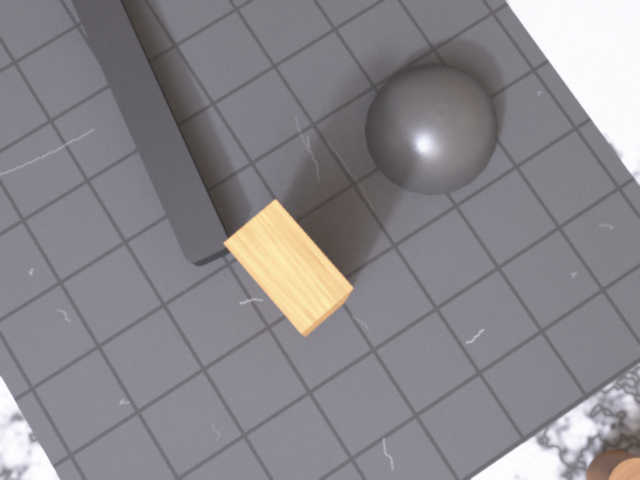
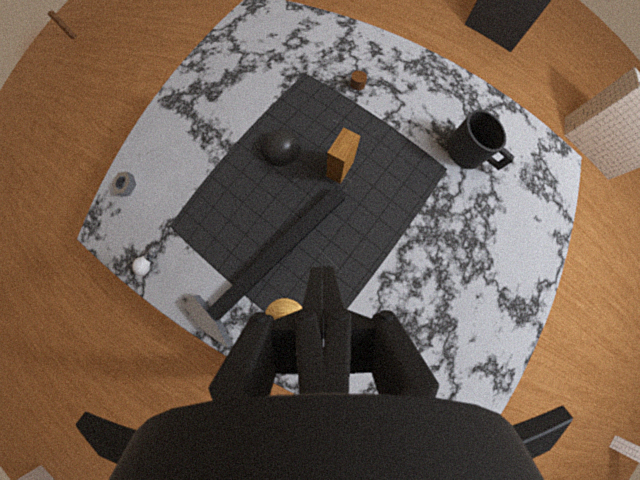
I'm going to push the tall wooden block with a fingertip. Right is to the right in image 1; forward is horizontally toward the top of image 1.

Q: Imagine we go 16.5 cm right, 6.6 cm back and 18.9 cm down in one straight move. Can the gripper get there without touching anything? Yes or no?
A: No
